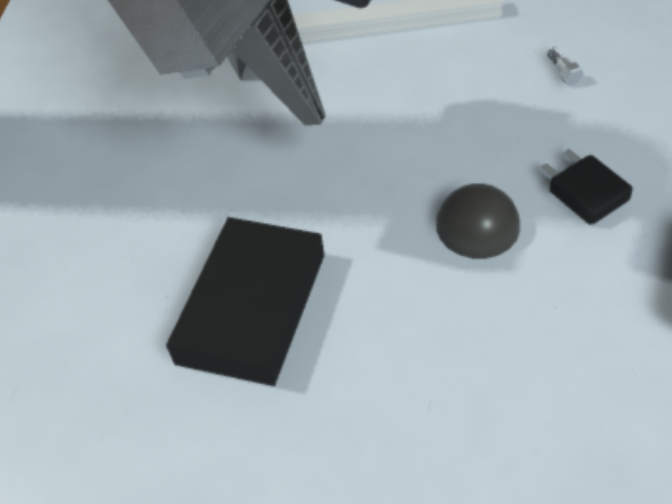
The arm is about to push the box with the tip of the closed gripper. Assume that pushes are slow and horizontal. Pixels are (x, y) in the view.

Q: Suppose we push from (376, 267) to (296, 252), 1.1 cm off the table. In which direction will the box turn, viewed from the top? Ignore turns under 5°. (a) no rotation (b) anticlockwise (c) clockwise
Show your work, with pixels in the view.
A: In the view, it goes mostly left.
The center of mass is at (250, 297).
The push's line passes above the center of mass.
Pushing left, above the center of mass, turns it counterclockwise.
Answer: b
